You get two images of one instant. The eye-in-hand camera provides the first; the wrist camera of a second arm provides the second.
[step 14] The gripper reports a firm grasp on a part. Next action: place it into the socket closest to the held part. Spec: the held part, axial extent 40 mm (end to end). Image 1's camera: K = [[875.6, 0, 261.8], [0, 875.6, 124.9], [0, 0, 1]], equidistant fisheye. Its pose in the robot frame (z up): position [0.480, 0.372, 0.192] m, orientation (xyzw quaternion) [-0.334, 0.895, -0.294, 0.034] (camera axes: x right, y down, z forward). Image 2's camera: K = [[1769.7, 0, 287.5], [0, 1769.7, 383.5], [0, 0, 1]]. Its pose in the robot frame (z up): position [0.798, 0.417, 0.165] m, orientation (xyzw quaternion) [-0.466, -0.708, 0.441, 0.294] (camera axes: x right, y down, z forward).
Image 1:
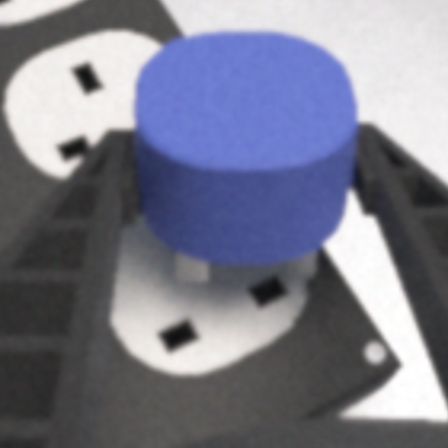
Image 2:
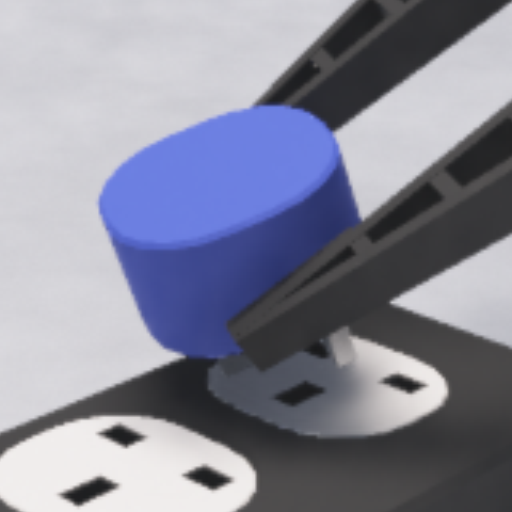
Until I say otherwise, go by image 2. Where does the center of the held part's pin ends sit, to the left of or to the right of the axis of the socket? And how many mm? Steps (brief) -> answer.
Lower end at (277, 349), socket at (326, 381)
Gap along the axis ≈ 3.8 mm
Pushed straight in, it lands at (277, 367)
Its miss has a component of 48.8 px left
Scale that way ≈ 5.26 px/mm
Offset = 48.8 / 5.26 = 9.3 mm
=> left, 9.3 mm

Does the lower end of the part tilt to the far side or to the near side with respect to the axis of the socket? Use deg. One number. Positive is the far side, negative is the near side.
11

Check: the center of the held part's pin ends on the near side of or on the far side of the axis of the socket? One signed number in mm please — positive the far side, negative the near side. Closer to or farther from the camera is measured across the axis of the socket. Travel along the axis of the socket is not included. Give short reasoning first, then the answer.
Image 2: lower end at (277, 349), socket at (326, 381)
Image 1: lower end at (242, 241), socket at (202, 277)
Let g be the gap along the axis, d the offset away from image 2's camera, and s the offset to the right in image 2
s ≈ -9.3 mm
In image 2 it looks 5.9 mm out along the axis: 0.9 g + 0.44 d + 0.01 s = 5.9
In image 1 it looks 7.1 mm across the axis (right is positive): 0.99 d - 0.14 s = 7.1
Solving: g = 3.8 mm, d = 5.9 mm
=> 5.9

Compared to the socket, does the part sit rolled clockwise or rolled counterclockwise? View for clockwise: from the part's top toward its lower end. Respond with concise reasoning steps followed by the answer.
Across its lower end, its midline runs from (223, 373) to (332, 325)
Matched to the socket, that would run from (238, 385) to (316, 315)
So it's rolled about 28° clockwise
=> clockwise
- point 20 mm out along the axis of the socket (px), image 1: (210, 236)
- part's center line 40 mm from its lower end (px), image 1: (245, 91)
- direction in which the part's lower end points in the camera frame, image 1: [-0.03, 0.79, 0.62]
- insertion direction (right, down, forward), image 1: [-0.14, 0.55, 0.83]
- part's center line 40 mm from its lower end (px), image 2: (216, 173)
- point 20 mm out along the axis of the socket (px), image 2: (328, 283)
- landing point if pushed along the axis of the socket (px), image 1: (240, 249)

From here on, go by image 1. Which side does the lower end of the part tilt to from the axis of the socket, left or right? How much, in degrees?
right, 9°

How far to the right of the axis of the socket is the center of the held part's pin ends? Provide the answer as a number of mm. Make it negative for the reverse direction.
6.7
